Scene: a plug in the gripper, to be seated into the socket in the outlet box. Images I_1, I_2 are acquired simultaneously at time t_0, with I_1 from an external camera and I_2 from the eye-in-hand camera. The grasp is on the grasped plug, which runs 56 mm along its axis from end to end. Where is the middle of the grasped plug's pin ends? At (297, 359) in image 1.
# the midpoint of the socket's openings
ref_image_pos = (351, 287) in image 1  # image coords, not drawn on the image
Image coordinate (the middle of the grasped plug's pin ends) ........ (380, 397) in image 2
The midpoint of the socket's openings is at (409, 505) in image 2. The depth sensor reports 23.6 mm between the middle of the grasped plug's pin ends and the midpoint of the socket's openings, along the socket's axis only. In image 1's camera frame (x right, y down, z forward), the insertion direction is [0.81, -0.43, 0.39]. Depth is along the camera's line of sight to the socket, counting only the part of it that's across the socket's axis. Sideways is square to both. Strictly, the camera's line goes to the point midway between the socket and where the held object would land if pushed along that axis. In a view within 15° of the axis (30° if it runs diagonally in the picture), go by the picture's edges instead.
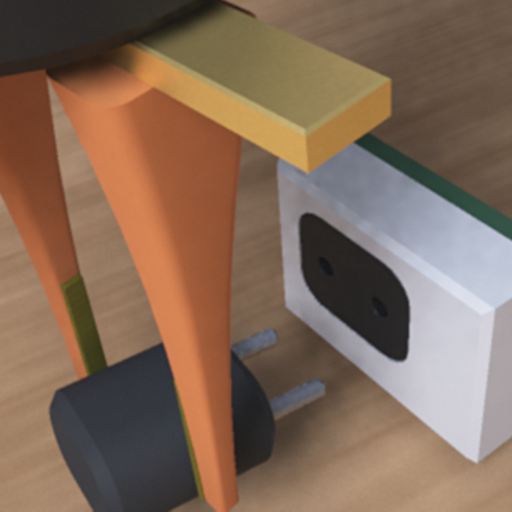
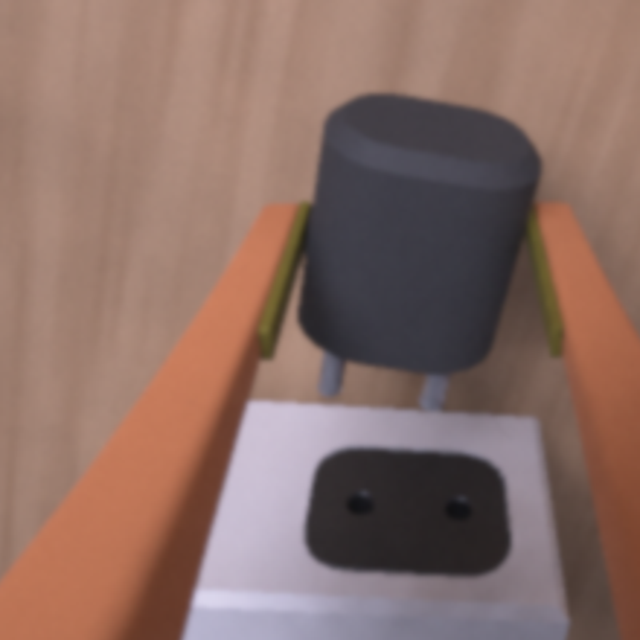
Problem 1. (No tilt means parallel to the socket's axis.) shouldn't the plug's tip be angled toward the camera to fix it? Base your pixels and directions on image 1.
no

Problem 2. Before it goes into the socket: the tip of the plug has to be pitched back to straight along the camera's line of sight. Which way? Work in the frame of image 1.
Away from the lens

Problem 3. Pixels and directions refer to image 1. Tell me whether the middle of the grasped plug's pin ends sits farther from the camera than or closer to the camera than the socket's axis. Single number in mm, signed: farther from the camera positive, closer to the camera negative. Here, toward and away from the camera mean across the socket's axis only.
-1.9

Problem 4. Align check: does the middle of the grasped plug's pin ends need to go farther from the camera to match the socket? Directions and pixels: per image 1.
Yes

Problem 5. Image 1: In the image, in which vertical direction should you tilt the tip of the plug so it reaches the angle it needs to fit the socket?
Up

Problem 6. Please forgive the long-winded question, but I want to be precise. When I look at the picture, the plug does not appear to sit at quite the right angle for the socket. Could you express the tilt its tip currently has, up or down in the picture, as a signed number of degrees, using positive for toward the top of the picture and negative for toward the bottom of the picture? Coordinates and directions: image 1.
-6°

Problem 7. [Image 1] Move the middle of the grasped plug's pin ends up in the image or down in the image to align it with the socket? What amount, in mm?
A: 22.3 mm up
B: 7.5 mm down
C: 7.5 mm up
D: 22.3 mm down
C
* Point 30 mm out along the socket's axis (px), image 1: (255, 347)
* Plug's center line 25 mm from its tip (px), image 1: (204, 404)
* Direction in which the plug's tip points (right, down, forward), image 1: [0.87, -0.34, 0.35]
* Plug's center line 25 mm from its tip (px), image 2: (403, 288)
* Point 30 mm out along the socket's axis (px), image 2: (421, 382)
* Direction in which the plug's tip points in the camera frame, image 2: [-0.20, 0.87, 0.46]
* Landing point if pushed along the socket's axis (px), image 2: (373, 492)
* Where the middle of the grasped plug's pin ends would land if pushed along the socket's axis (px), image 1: (372, 311)

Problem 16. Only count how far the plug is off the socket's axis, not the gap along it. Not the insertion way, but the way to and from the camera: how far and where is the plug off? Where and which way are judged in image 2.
2.8 mm too far from the camera

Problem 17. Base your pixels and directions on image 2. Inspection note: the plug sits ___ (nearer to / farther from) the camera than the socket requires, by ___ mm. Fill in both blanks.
Farther from, 2.8 mm
